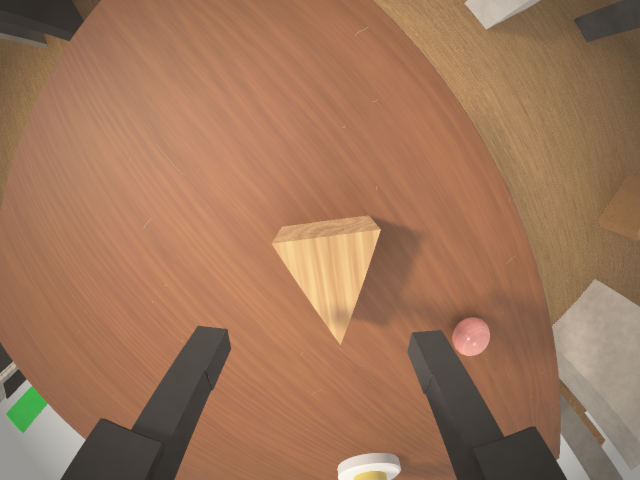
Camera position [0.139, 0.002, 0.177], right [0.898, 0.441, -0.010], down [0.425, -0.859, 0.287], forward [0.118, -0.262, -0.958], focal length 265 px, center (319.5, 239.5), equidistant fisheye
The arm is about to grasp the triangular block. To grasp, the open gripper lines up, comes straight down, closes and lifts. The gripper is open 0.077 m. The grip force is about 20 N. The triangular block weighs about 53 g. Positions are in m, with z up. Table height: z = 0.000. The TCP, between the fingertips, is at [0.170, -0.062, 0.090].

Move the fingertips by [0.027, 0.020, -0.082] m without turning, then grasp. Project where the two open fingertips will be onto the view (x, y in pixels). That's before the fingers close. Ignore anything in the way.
[312, 258] and [420, 259]

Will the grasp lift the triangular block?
No

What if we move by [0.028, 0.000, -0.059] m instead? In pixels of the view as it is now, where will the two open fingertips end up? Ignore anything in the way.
[299, 299] and [417, 299]

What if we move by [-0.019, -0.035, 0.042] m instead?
[143, 429] and [335, 461]

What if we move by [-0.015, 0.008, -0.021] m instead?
[219, 287] and [381, 291]

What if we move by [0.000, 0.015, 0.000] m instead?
[239, 313] and [429, 315]

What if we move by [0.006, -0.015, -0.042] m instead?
[252, 316] and [383, 319]

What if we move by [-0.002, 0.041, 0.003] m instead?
[255, 260] and [464, 262]

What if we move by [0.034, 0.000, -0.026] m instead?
[305, 334] and [442, 330]

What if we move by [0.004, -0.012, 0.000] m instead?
[231, 360] and [401, 364]
